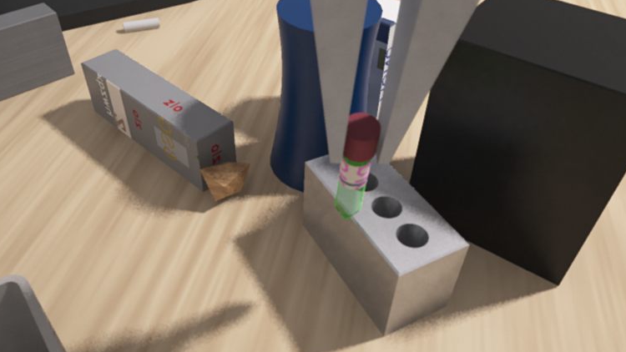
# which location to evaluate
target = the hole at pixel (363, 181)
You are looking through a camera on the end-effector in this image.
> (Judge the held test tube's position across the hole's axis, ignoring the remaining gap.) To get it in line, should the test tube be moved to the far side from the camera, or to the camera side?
To the far side from the camera, 21 mm.
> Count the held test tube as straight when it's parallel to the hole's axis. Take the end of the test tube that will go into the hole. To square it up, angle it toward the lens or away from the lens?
Toward the lens
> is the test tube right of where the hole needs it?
no
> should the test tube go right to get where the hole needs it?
yes
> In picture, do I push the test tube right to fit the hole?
Yes
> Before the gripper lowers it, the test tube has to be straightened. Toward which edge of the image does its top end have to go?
Left
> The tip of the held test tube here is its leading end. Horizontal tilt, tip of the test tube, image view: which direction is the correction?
Right
